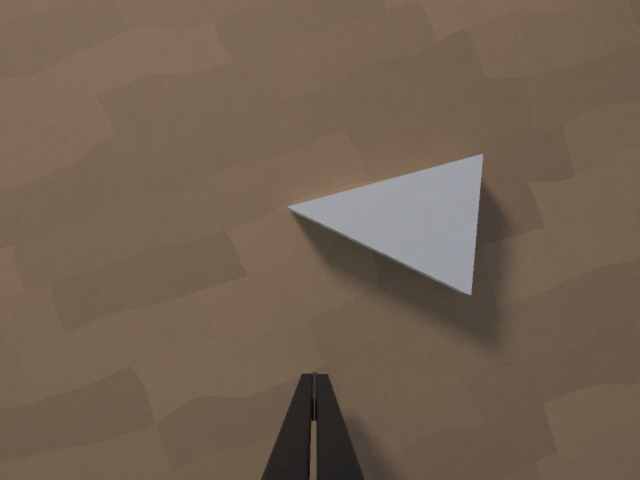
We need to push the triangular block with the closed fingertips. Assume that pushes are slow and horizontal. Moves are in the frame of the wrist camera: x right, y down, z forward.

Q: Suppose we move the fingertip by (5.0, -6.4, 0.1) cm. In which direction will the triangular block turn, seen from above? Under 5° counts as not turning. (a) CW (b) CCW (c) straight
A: b

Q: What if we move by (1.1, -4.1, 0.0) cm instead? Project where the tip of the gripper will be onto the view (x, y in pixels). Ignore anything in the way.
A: (341, 280)

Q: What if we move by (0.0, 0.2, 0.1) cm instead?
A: (314, 386)
